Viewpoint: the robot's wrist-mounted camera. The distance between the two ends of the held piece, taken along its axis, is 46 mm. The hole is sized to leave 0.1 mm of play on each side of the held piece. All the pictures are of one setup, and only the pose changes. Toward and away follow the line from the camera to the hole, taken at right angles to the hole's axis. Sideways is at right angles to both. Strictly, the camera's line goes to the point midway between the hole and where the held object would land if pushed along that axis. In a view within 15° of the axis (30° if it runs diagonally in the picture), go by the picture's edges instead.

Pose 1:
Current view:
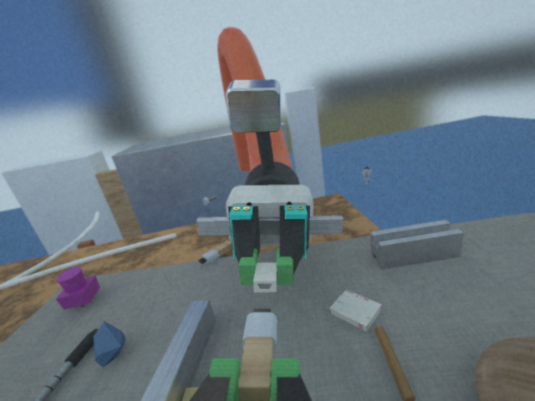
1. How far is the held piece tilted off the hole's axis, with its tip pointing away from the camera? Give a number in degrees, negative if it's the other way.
0

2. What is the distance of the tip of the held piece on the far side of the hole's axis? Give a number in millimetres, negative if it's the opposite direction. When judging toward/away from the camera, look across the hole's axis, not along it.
0

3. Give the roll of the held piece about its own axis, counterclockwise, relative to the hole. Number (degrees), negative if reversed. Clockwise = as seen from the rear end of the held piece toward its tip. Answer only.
0

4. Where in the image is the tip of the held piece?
(262,311)

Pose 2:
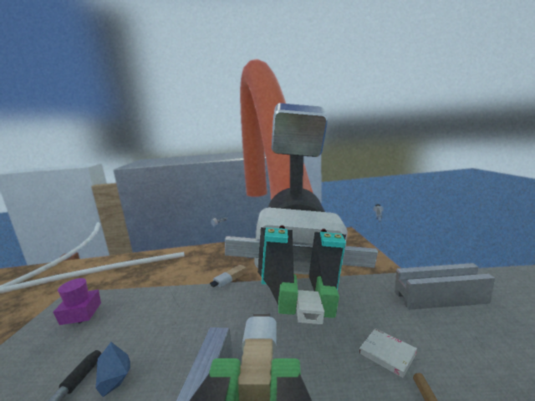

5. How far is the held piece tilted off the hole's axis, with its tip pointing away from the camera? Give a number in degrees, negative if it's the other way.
-1

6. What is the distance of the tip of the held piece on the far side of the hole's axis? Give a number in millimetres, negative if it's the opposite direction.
-6

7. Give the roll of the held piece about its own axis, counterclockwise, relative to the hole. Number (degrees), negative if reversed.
+6

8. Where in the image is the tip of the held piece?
(262,316)

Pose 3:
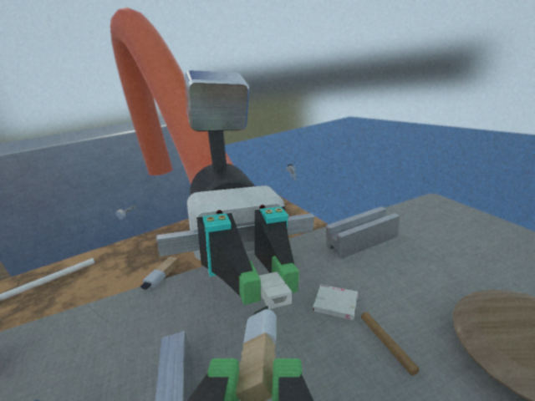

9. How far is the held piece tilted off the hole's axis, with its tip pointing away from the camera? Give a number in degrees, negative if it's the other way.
+10

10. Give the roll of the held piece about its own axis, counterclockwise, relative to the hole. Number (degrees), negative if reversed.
+30

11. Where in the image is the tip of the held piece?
(262,311)

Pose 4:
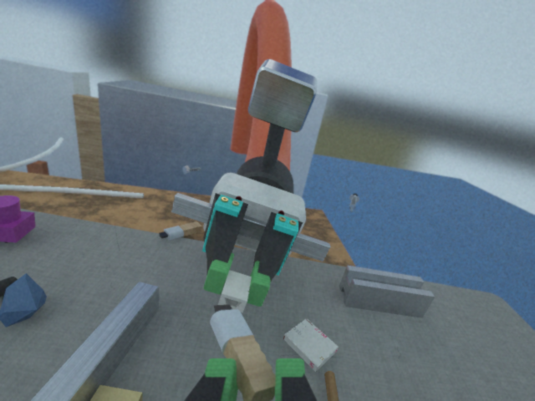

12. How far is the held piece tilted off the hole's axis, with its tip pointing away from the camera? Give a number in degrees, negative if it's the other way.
0

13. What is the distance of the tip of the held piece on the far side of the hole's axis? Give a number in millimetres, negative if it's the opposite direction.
0

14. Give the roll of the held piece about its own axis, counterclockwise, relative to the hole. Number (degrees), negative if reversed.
-2

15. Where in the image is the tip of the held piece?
(220,307)

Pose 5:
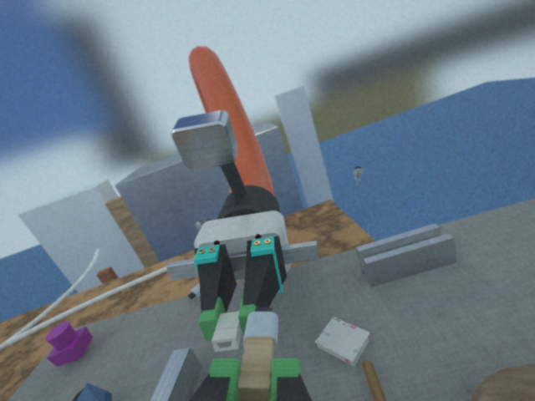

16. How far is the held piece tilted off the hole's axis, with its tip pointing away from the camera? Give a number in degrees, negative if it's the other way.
-1

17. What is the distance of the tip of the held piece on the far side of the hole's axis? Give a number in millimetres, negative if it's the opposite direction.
-28

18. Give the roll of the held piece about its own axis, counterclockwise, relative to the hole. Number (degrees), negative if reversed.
-9

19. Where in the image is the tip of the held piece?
(264,310)

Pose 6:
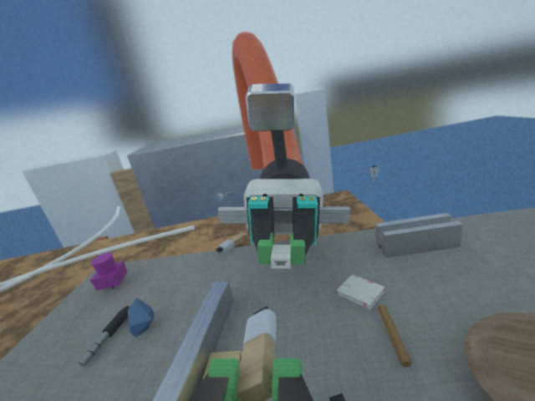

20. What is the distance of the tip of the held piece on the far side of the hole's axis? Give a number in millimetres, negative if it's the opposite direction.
+2

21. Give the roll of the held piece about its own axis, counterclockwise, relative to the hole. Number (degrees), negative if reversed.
+32

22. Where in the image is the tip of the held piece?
(262,311)

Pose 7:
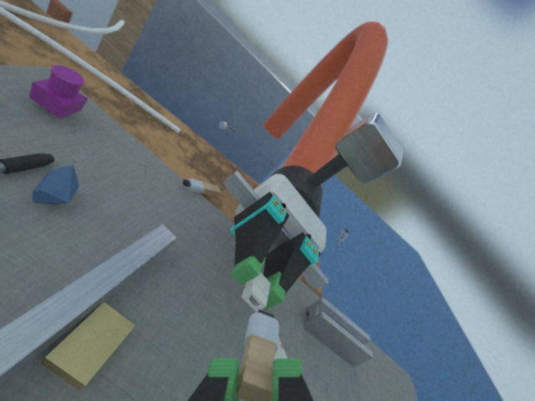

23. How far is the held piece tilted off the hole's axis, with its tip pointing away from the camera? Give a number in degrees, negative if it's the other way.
+7

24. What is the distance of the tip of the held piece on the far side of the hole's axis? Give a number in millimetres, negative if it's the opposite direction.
-7

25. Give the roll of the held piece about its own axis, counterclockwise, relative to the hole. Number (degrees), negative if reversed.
+29

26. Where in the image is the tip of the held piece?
(265,314)

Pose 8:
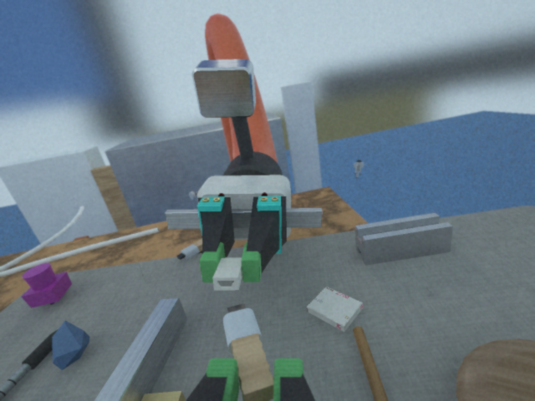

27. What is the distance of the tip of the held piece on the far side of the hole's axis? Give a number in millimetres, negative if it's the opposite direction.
+4

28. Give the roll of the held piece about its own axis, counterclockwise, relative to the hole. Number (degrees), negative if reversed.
+1

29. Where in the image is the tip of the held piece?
(236,307)
